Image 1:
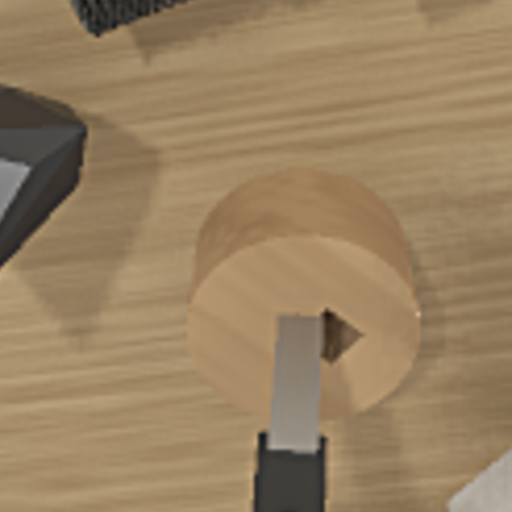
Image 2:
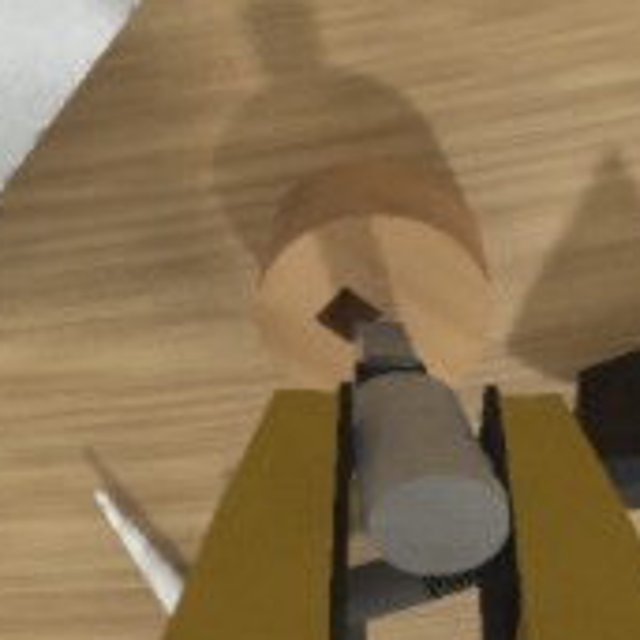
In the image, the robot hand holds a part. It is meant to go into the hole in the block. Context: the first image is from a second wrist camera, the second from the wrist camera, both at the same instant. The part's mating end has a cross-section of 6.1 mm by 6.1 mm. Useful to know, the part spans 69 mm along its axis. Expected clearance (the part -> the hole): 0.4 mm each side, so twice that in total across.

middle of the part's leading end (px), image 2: [379, 343]
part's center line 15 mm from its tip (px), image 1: [293, 428]
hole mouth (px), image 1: [329, 336]

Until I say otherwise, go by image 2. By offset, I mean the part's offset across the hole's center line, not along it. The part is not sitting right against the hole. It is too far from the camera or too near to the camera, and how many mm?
Too far from the camera, by 3 mm.
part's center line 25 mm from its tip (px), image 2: [395, 391]
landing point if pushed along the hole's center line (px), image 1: [299, 317]
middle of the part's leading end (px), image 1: [299, 327]
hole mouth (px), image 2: [348, 315]
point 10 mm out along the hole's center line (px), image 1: [332, 384]
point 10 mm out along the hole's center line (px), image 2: [347, 356]
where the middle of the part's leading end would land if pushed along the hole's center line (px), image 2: [379, 334]
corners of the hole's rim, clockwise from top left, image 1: [294, 338], [327, 308], [364, 335], [331, 364]

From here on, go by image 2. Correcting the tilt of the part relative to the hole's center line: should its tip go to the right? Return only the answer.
yes

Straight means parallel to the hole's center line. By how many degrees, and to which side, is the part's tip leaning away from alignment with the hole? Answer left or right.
3.3 degrees, left

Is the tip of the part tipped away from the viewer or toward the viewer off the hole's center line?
away
